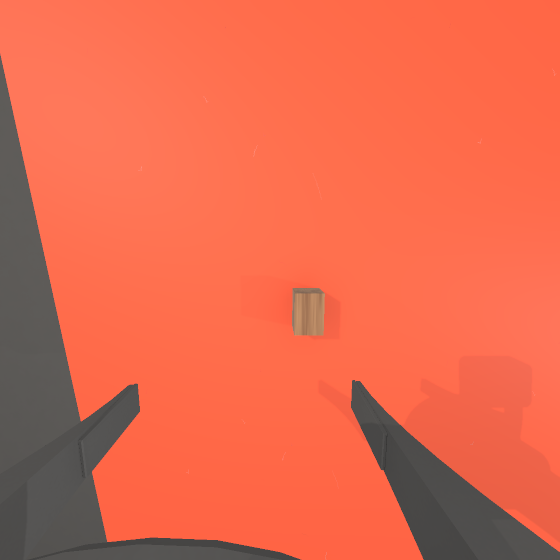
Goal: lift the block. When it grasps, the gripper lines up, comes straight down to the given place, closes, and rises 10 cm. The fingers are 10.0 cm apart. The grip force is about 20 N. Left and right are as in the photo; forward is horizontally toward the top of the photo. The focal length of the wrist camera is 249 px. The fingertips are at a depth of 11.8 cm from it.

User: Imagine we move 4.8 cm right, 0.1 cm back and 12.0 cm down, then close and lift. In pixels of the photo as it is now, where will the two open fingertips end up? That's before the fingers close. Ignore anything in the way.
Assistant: (257, 321) and (361, 320)

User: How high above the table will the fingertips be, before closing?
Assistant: 2.0 cm

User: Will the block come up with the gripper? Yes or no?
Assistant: Yes
